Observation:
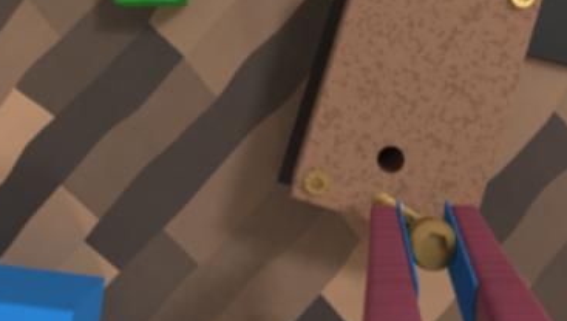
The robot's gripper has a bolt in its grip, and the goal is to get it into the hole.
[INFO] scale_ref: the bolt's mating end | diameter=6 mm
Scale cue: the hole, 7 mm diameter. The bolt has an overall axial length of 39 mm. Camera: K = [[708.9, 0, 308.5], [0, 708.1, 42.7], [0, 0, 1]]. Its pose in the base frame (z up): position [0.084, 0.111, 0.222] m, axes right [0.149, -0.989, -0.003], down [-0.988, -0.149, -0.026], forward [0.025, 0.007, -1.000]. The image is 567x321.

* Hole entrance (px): (390, 159)
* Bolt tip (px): (383, 206)
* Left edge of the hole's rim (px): (376, 159)
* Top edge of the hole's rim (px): (390, 145)
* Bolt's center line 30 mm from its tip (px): (420, 235)
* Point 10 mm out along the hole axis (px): (395, 165)
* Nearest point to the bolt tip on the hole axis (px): (396, 166)
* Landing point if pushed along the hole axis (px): (378, 196)
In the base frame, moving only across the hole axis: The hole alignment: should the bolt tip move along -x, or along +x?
+x
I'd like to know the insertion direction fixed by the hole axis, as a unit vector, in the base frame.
[0.00, 0.00, -1.00]
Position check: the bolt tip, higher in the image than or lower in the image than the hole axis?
Lower
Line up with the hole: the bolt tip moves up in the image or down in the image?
Up
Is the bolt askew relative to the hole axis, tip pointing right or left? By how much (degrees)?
Left, 8°
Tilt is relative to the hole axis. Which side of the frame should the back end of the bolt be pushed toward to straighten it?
Left
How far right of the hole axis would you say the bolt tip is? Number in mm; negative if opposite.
-3.1
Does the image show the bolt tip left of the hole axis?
Yes
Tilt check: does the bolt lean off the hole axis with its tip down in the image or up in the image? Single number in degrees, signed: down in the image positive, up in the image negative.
1
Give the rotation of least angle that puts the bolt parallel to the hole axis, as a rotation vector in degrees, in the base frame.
[-8, -2, 0]
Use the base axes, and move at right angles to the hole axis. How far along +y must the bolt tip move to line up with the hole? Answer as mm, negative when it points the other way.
-1.7
